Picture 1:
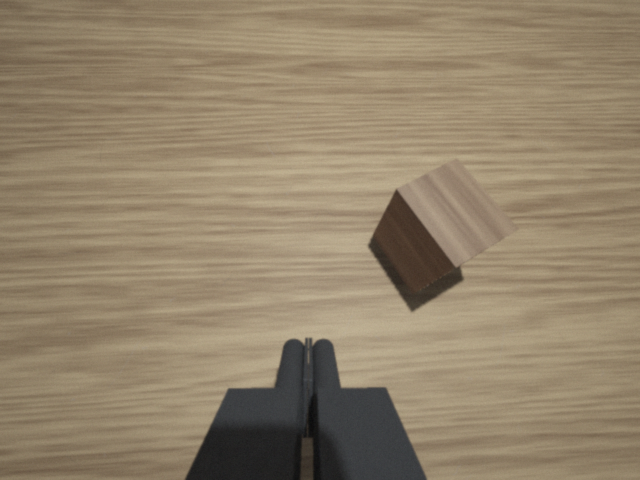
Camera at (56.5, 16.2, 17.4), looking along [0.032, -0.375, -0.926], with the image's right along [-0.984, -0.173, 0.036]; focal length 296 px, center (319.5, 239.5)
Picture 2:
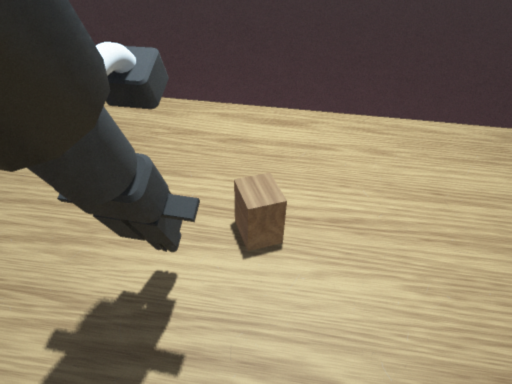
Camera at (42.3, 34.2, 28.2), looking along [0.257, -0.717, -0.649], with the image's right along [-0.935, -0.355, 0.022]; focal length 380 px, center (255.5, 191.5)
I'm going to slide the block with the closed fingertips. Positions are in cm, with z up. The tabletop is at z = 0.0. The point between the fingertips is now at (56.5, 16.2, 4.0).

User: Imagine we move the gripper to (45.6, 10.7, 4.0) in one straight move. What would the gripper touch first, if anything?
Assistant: Nothing

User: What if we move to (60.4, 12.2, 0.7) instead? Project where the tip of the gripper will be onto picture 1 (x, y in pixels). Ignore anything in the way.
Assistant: (255, 272)

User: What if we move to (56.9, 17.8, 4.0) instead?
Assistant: (291, 400)
